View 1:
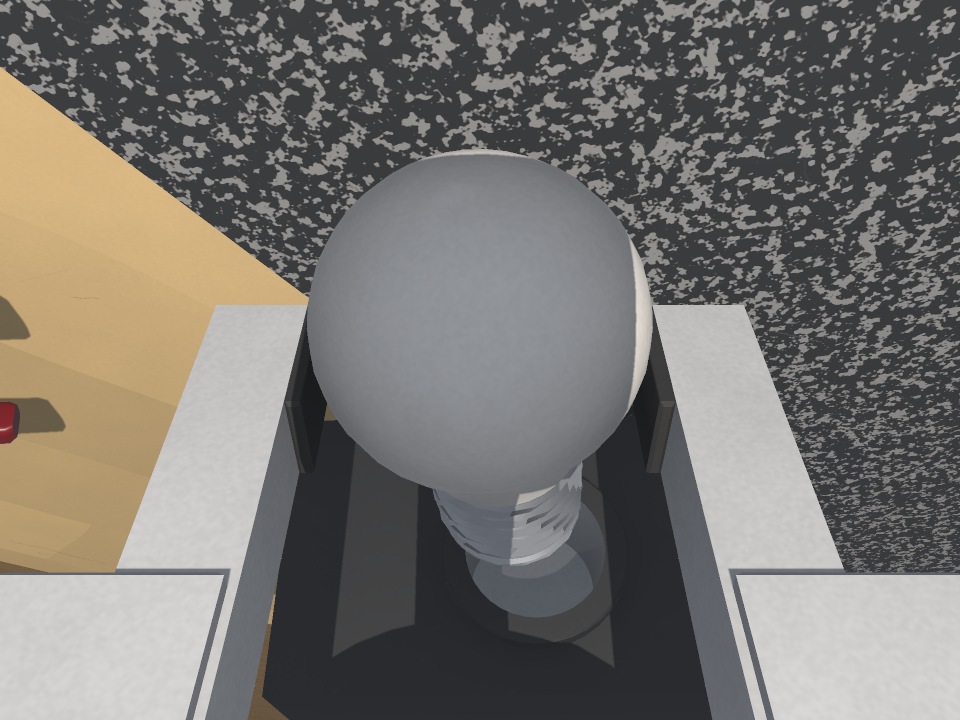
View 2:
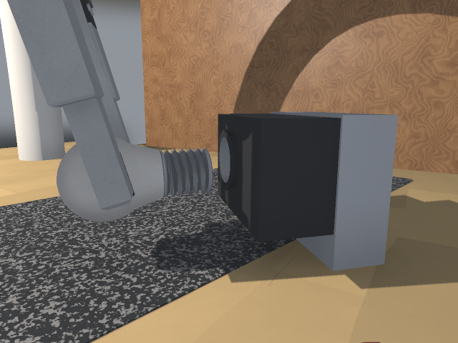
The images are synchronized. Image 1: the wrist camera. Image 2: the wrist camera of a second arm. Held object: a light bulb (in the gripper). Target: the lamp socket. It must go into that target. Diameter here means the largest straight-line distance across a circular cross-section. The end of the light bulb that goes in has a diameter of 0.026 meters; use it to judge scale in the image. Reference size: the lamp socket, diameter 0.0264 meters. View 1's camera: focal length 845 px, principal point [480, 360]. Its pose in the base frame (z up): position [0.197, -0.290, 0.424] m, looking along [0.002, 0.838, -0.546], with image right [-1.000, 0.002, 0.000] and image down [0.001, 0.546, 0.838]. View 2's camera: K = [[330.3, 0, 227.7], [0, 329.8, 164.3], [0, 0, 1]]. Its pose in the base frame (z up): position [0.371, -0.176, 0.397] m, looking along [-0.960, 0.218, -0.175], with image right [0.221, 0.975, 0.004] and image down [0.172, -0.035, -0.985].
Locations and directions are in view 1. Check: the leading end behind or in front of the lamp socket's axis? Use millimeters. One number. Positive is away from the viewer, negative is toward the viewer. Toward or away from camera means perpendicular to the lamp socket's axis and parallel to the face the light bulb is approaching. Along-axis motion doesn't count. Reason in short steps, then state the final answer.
View 1: leading end at [511, 501], lamp socket at [534, 547]
View 2: leading end at [207, 170], lamp socket at [224, 159]
Let g be the gap along the axis, d the offset away from view 1's camera, and s the offset to the right in view 1
s ≈ -4.7 mm
In view 1 it looks 7.9 mm out along the axis: 0.35 g + 0.94 d + 0.04 s = 7.9
In view 2 it looks 9.9 mm out along the axis: 0.97 g + 0.05 d + 0.23 s = 9.9
Solving: g = 11.1 mm, d = 4.5 mm
Final answer: 4.5
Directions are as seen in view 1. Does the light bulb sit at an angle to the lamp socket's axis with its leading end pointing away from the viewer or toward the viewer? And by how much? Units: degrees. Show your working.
If it were straight, the light bulb would be seen about 24° from end-on
It's seen about 25° from end-on
Its tail end leans 25 - 24 = 1° away from the viewer, so its leading end points toward the viewer
Final answer: toward, 1°
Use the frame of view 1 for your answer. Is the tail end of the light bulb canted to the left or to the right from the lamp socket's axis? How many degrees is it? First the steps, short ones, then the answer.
Leading end at [511, 501]
50 mm back along its center line: [482, 341]
If it were straight, that would be at [510, 347]
The difference has a component of 28.3 px to the left
At about 7.54 px/mm, that's 28.3 / 7.54 = 3.8 mm
Its tail end leans asin(3.8 / 50) = 4° that way, so its leading end points to the right
Final answer: left, 4°
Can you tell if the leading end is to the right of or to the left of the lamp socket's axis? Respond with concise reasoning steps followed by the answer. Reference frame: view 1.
Leading end at [511, 501], lamp socket at [534, 547]
Gap along the axis ≈ 11.1 mm
Pushed straight in, it lands at [511, 524]
Its miss has a component of 24.5 px to the left
Scale that way ≈ 5.24 px/mm
Offset = 24.5 / 5.24 = 4.7 mm
Final answer: left
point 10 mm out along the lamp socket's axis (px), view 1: [536, 527]
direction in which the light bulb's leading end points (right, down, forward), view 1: [0.10, 0.56, 0.82]
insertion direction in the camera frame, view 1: [0.03, 0.55, 0.84]
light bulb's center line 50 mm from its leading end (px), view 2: [113, 177]
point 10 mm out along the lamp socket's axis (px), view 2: [207, 160]
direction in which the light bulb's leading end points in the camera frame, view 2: [0.95, -0.07, 0.31]
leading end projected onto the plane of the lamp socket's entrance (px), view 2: [226, 169]
